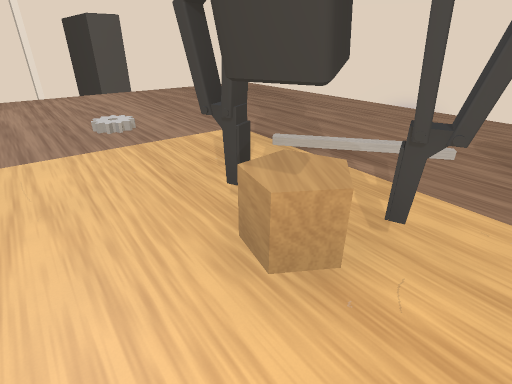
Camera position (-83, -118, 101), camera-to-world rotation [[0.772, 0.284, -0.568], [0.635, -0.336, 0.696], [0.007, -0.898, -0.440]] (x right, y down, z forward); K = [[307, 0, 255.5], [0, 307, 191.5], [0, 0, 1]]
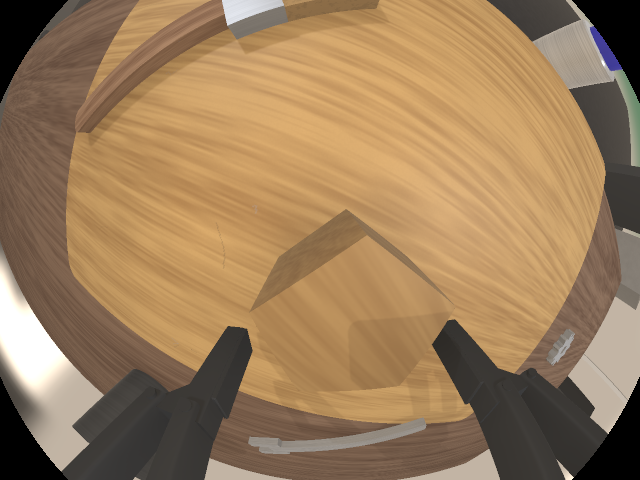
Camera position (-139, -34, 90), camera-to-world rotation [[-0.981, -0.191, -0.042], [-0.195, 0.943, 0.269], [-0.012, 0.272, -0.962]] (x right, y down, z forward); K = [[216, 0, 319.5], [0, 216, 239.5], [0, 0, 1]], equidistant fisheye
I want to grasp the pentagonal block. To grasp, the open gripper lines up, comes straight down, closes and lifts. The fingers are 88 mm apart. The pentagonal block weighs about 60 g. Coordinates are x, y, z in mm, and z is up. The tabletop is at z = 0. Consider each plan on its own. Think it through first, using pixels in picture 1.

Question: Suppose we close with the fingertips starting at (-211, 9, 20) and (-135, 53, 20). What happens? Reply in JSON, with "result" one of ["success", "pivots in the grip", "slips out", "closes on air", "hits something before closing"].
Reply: Open fingertips: (227, 181) and (370, 192)
Their height above the table: 20 mm
Way in: clear.
The fingers overlap it by 24 mm from their tips.
They meet a corner or a slope.
That's too steep for friction to hold.
Answer: {"result": "slips out"}

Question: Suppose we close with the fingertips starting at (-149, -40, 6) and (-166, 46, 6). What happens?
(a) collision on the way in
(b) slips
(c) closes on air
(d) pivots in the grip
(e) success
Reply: Open fingertips: (251, 285) and (316, 201)
Their height above the table: 6 mm
Way in: clear.
The fingers overlap it by 38 mm from their tips.
Width at the pads: 55 mm
Once gripped, the pads press on it head-on.
Weight: about 60 g
Center of mass: (295, 207), 4 mm horizontally from the middle of where it's gripped
The pads can hold that.
Answer: e

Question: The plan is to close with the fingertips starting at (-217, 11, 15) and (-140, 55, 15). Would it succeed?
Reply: Open fingertips: (223, 184) and (361, 195)
Their height above the table: 15 mm
Way in: clear.
The fingers overlap it by 28 mm from their tips.
They only catch its edge, so the first finger pushes it aside.
Answer: No.

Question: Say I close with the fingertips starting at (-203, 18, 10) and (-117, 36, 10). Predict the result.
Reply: Open fingertips: (245, 195) and (387, 229)
Their height above the table: 10 mm
Way in: clear.
The fingers overlap it by 34 mm from their tips.
Width at the pads: 42 mm
Once gripped, the pads press on it about 20° from head-on.
Weight: about 60 g
Center of mass: (295, 207), 22 mm horizontally from the middle of where it's gripped
The pads can hold that.
Answer: It's held firmly, and lifts cleanly.
